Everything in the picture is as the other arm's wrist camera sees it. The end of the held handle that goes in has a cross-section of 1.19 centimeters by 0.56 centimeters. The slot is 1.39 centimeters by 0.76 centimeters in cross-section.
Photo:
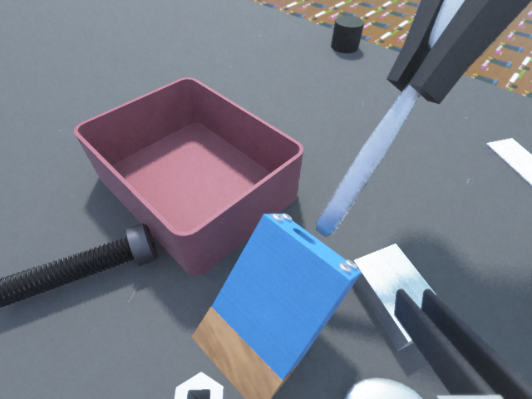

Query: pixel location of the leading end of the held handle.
[321, 233]
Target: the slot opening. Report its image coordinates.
[304, 236]
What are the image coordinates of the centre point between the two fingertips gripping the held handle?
[412, 91]
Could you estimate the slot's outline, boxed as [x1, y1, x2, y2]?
[292, 228, 316, 244]
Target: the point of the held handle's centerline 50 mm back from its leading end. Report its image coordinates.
[374, 151]
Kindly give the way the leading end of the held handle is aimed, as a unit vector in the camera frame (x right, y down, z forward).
[-0.47, 0.83, 0.30]
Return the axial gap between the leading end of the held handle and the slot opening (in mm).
1.9 mm
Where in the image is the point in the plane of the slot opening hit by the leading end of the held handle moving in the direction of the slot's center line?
[319, 235]
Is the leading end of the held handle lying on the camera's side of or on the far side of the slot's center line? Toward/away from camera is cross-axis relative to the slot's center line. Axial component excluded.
Far side
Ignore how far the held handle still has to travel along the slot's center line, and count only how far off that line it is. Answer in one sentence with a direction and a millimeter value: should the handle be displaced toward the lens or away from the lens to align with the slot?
It should be displaced 15.5 mm toward the lens.
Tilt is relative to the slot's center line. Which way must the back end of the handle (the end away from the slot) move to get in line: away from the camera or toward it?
Away from the camera
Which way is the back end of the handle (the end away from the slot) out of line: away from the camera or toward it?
Toward it
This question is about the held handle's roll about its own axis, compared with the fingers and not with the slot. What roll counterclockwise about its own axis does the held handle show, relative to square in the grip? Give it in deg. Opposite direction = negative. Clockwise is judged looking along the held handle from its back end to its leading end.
27
